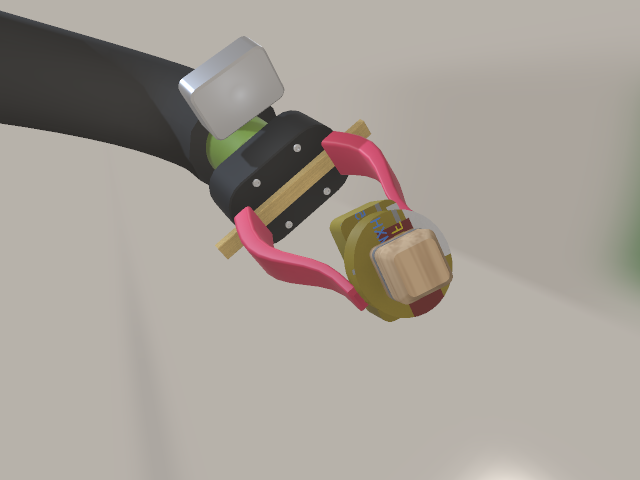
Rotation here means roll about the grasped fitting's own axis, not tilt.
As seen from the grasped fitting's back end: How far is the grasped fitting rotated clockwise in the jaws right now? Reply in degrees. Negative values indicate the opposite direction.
-15.8
